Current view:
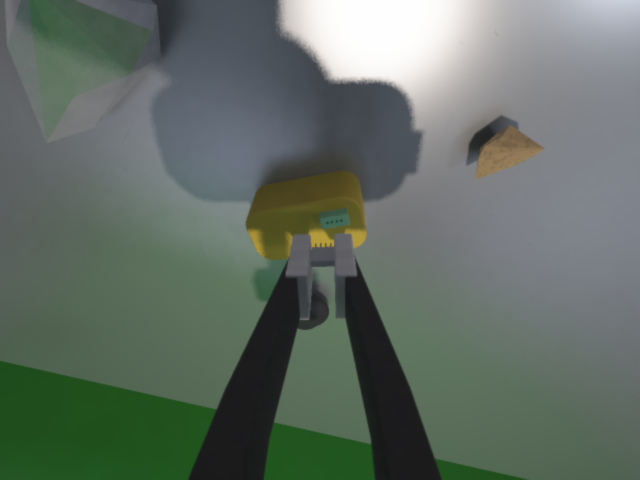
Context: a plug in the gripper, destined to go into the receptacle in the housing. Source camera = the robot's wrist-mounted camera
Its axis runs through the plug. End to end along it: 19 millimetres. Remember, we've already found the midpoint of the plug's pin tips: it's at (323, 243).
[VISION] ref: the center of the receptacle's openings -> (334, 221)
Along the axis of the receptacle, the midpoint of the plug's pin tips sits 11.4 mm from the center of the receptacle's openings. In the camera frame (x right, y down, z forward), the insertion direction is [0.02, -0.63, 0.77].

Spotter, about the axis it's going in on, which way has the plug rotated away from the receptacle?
Clockwise

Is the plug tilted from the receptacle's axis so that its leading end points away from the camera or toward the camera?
Away

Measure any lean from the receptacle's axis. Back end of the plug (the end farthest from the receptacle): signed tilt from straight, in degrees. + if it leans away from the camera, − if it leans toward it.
-10°

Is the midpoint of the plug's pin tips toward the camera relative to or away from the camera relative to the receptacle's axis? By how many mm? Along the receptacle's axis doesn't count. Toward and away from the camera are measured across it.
Away, 6.0 mm

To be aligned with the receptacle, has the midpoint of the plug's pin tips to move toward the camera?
Yes

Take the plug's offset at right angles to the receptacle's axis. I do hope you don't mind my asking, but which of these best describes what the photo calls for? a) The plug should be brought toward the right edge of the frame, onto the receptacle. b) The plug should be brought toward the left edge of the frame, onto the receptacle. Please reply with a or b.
a

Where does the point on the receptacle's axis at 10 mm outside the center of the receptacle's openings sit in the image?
(333, 233)

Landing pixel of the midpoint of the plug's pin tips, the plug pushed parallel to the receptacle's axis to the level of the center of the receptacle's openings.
(324, 230)
